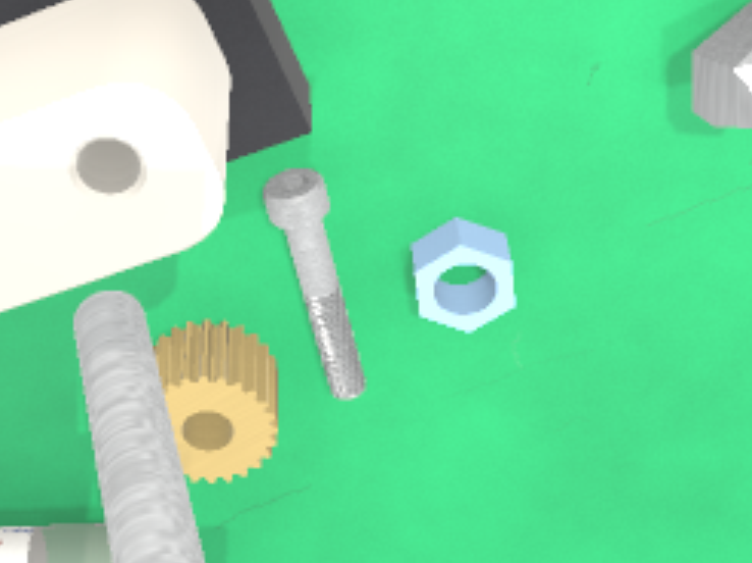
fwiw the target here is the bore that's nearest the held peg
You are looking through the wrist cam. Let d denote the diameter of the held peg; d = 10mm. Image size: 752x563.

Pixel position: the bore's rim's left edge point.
(75, 164)
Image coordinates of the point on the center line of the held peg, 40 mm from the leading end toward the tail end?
(147, 508)
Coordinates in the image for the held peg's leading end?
(109, 321)
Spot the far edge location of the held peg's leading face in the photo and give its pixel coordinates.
(105, 351)
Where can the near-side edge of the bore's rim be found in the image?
(112, 142)
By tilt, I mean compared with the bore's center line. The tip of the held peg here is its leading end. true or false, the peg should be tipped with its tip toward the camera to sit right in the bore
true
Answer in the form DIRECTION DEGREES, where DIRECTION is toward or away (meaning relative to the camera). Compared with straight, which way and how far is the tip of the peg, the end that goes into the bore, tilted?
away 7
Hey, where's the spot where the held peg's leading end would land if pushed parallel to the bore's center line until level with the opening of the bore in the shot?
(131, 172)
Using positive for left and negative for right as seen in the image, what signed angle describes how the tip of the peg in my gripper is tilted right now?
11°
